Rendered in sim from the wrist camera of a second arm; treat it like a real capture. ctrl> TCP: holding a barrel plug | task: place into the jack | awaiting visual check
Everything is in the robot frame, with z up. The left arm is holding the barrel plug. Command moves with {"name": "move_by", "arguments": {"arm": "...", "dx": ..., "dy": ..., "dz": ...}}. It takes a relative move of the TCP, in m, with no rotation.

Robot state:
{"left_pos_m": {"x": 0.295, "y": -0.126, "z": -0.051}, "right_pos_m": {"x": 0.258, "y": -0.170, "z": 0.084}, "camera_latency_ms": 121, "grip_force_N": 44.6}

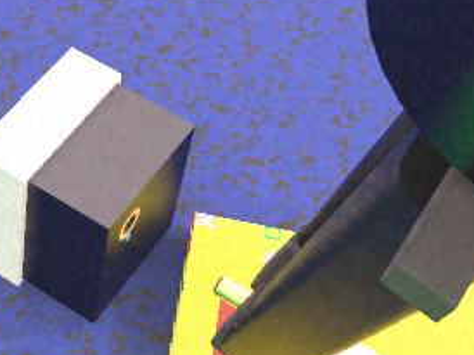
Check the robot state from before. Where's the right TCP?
{"x": 0.258, "y": -0.170, "z": 0.084}
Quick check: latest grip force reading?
44.6 N
